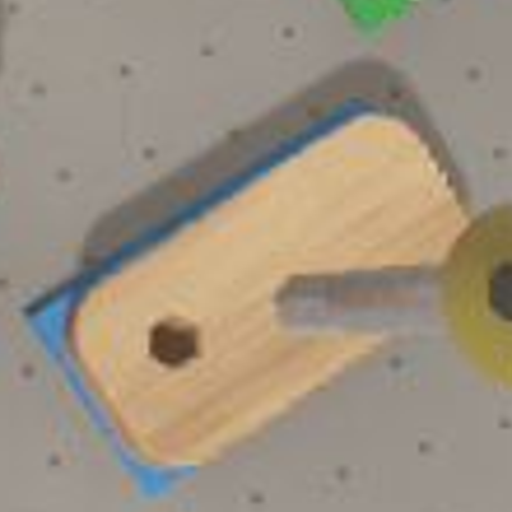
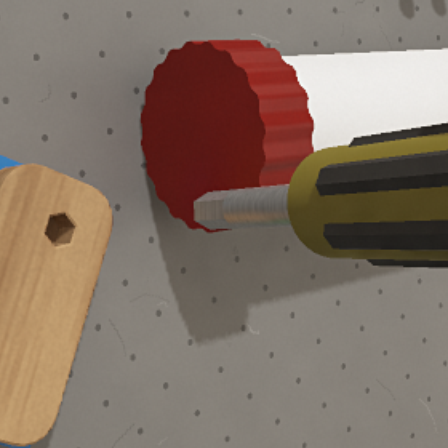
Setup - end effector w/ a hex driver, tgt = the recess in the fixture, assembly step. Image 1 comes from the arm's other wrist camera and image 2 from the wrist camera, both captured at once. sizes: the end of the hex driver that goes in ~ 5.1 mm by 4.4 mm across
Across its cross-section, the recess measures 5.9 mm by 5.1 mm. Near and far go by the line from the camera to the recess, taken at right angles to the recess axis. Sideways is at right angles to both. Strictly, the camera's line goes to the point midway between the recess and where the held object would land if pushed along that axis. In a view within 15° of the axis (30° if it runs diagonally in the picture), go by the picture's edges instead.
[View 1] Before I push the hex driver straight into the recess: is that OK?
No. Tilt the hex driver's back end 8° up in the image and 5° closer to the camera, pivoting on its tip. Roll it 21° clockwise, as seen from its back end. Shift the hex driver 1.1 mm up in the image and 1.4 mm farther from the camera. Then slide it straight in.
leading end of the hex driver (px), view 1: [297, 304]
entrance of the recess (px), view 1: [175, 340]
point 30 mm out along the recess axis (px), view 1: [257, 306]
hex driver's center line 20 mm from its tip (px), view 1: [418, 298]
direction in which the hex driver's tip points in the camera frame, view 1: [-0.41, 0.03, 0.91]
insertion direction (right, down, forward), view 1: [-0.28, 0.13, 0.95]
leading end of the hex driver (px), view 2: [207, 210]
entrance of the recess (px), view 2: [61, 230]
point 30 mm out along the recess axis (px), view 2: [154, 226]
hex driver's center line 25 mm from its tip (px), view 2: [297, 205]
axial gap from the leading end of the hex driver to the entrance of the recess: 44.4 mm
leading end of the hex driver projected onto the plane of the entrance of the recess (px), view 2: [60, 219]
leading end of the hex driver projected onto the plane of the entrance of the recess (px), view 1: [167, 354]
